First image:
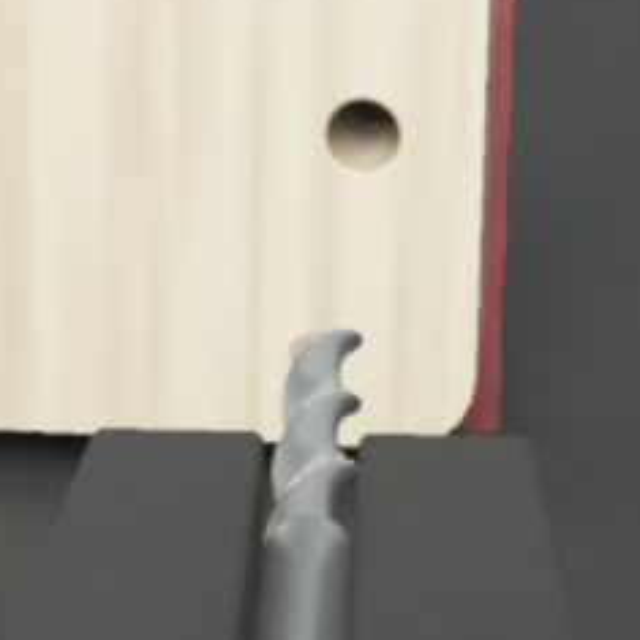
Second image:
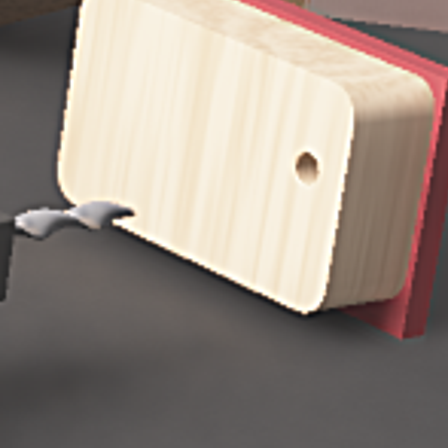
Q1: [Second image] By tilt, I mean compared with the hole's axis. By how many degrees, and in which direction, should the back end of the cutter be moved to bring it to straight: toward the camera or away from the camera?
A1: 3°, away from the camera

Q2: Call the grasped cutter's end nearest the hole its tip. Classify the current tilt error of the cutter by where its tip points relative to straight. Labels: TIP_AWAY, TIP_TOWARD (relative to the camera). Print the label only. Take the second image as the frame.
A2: TIP_AWAY

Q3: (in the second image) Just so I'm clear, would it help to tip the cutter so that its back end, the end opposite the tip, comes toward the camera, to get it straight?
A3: No

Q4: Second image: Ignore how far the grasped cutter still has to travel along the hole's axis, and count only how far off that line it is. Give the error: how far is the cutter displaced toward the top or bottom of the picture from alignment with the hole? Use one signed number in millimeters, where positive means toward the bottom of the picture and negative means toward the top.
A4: +3.0 mm
